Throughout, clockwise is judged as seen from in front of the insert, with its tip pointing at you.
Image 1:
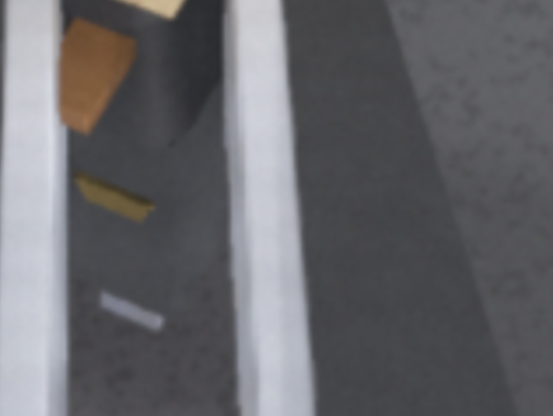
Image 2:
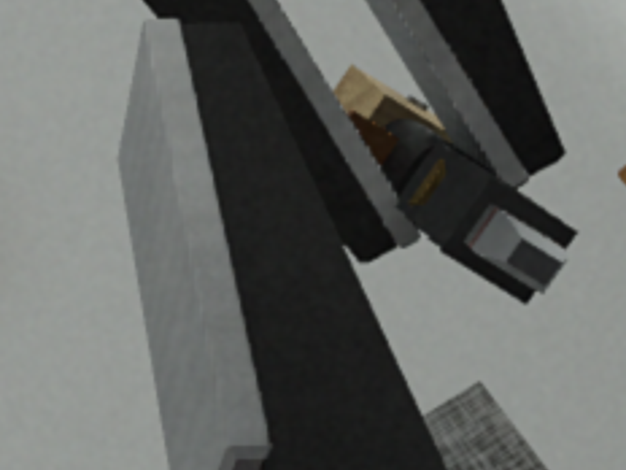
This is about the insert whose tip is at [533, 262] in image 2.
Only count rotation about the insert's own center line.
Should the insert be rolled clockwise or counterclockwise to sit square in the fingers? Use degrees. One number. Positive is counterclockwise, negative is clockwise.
-27
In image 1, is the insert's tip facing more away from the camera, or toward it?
Away
